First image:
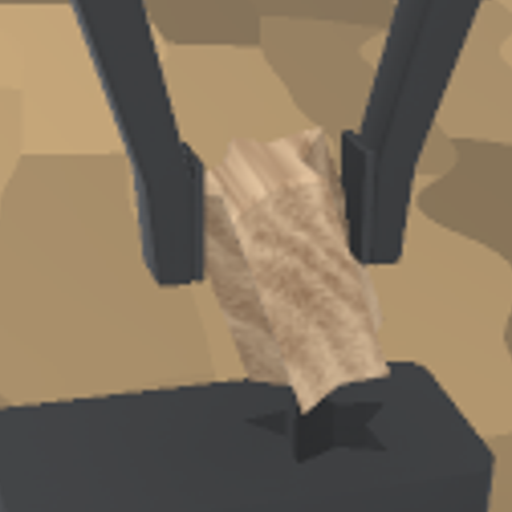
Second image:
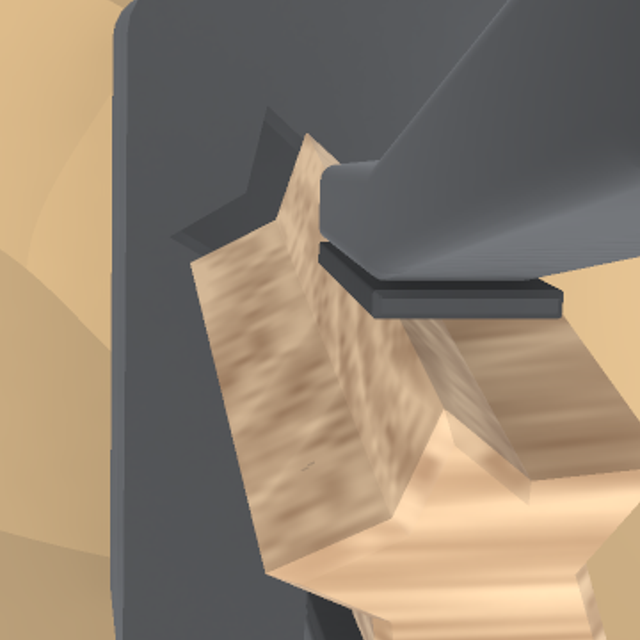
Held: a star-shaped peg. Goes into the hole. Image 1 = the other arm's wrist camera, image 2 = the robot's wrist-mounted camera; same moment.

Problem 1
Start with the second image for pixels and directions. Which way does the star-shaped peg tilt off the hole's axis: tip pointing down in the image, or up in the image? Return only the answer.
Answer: up
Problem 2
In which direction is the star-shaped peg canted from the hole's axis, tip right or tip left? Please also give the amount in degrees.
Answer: left, 1°
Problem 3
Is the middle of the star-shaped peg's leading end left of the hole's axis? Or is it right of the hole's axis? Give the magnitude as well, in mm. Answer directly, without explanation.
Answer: right, 0.2 mm
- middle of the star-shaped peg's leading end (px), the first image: [326, 366]
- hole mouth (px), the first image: [322, 424]
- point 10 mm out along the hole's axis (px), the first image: [325, 380]
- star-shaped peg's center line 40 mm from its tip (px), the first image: [266, 196]
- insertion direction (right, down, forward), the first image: [-0.06, 0.85, 0.52]
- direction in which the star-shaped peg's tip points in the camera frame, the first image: [0.26, 0.74, 0.61]
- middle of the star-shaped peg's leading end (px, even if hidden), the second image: [333, 255]
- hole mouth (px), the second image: [304, 236]
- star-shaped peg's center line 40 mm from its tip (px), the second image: [450, 514]
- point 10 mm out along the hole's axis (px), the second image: [324, 250]
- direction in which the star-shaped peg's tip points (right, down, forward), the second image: [-0.07, -0.54, 0.84]
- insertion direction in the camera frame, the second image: [-0.05, -0.21, 0.98]
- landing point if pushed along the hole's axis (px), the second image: [307, 236]
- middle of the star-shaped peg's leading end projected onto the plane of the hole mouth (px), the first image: [322, 424]
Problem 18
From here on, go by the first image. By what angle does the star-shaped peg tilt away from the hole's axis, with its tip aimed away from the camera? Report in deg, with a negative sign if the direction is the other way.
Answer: 9
